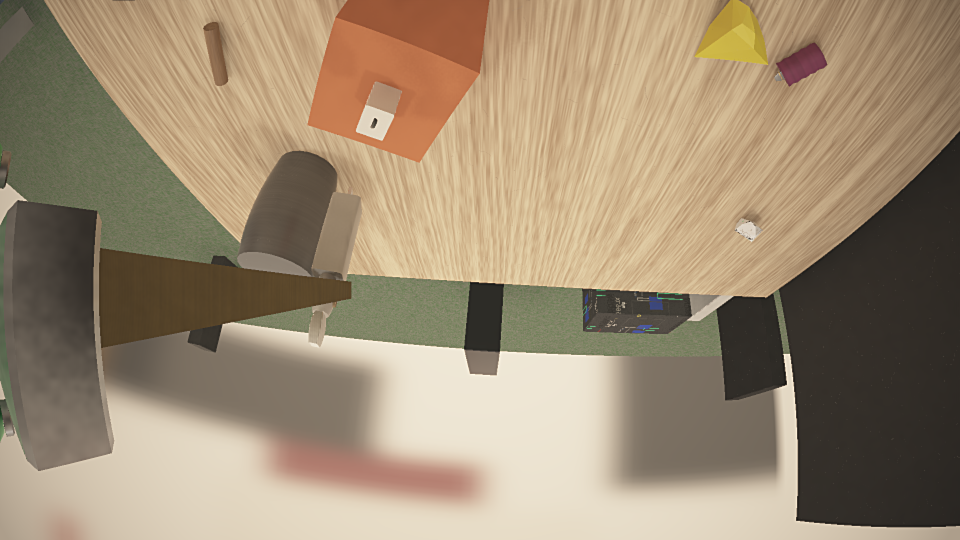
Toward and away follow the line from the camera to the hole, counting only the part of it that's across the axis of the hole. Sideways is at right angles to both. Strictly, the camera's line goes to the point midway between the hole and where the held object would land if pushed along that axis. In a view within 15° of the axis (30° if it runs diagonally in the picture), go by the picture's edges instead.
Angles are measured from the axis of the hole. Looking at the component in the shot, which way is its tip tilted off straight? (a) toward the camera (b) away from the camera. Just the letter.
a
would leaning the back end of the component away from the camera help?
no
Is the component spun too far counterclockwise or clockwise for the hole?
Counterclockwise
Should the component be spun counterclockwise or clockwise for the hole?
Clockwise
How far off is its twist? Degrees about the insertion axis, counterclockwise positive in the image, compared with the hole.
+15
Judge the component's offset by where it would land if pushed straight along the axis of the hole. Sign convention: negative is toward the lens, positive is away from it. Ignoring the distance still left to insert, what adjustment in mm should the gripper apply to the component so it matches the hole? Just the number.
-2.8
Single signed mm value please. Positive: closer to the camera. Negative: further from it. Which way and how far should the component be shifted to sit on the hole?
2.8
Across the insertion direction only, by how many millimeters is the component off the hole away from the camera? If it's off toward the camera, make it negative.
+2.8 mm
